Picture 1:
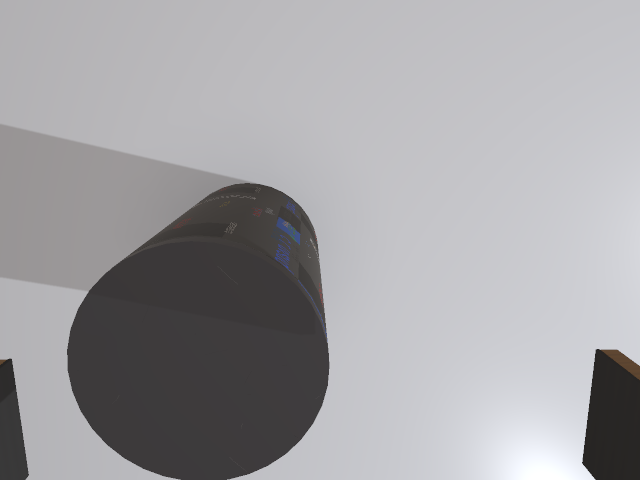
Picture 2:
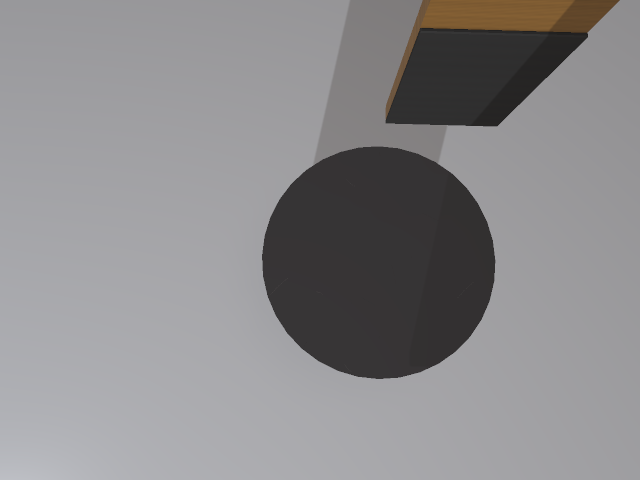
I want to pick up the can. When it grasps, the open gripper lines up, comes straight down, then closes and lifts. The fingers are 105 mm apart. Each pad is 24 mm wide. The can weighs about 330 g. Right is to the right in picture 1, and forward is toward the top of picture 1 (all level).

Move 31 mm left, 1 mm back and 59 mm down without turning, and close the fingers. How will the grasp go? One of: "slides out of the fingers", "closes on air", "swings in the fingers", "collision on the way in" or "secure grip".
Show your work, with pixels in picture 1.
Open fingertips: (20, 312) and (378, 307)
Their height above the table: 98 mm
Way in: clear.
The fingers overlap it by 24 mm from their tips.
Width at the pads: 66 mm
Once gripped, the pads press on it head-on.
Weight: about 330 g
Center of mass: (232, 291), 7 mm horizontally from the middle of where it's gripped
The pads can hold that.
Answer: secure grip
